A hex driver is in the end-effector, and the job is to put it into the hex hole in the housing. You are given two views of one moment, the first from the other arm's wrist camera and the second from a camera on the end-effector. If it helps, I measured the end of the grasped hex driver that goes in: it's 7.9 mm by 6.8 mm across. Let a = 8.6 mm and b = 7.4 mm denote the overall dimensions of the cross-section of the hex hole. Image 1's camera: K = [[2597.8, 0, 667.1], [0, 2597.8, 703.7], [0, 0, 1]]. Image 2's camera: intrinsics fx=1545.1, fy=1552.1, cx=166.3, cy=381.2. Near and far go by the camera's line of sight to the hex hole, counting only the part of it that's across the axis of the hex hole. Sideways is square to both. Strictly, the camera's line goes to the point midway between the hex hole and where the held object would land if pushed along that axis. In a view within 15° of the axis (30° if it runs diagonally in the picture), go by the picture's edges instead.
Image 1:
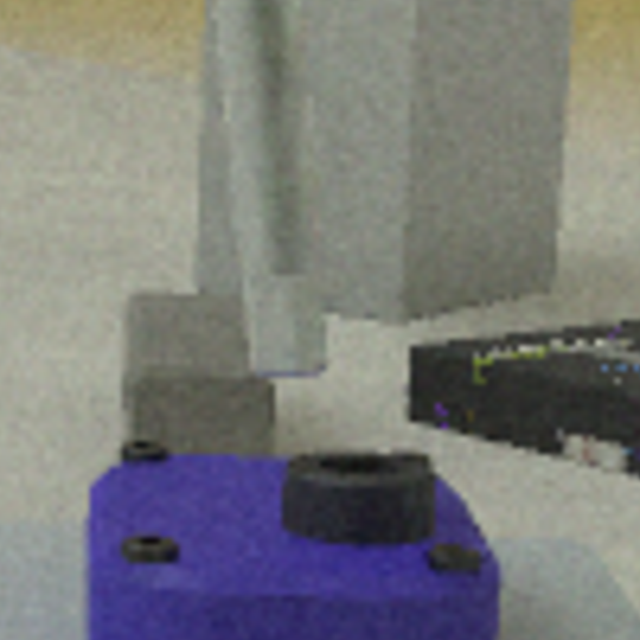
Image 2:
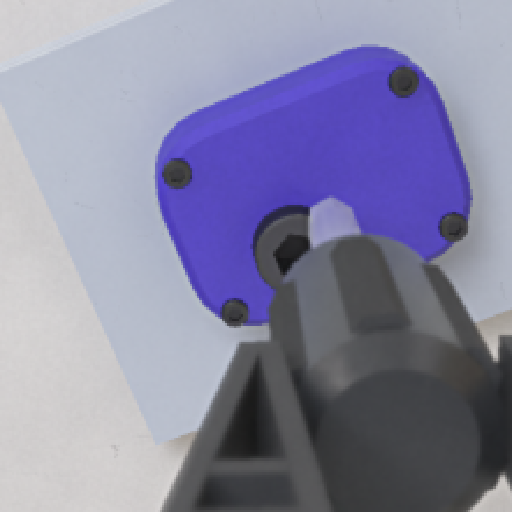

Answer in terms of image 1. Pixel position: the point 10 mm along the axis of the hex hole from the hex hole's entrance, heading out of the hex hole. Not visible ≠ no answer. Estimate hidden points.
[365, 362]
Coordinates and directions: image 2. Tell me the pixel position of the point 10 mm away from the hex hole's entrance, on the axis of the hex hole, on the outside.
[304, 275]
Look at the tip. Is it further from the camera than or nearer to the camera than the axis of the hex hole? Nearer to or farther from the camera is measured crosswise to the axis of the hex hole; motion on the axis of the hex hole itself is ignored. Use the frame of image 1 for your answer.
Further
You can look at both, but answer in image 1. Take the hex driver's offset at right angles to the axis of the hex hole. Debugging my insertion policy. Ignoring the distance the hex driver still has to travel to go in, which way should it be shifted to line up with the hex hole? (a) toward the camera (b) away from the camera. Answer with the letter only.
a
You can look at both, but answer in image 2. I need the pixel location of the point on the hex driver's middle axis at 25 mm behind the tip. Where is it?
[340, 253]
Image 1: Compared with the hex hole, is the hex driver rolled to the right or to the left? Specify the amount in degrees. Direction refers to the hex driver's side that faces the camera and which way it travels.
22° left
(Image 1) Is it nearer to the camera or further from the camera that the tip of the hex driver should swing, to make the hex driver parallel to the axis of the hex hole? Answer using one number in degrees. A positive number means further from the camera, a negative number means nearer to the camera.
-3
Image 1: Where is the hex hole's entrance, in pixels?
[360, 466]
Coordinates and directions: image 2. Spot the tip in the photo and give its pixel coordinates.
[330, 219]
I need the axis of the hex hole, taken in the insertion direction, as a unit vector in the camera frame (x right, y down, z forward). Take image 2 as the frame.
[-0.04, -0.40, 0.92]
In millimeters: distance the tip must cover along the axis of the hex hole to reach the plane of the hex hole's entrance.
7.5 mm
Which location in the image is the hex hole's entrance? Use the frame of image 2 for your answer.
[297, 256]
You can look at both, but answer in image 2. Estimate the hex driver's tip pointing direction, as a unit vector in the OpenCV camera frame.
[0.04, -0.30, 0.95]
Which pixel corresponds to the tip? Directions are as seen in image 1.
[289, 371]
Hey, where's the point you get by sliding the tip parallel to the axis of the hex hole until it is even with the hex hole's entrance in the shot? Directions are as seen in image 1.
[286, 447]
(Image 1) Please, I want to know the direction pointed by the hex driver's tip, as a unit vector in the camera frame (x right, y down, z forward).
[0.03, 0.94, 0.35]
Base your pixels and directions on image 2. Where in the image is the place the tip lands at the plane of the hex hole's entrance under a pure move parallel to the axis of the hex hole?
[324, 206]
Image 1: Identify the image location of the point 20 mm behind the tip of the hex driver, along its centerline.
[271, 162]
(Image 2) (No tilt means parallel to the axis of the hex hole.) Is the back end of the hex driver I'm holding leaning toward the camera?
Yes.
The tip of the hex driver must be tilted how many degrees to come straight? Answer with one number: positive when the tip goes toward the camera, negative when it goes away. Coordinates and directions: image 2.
+7°
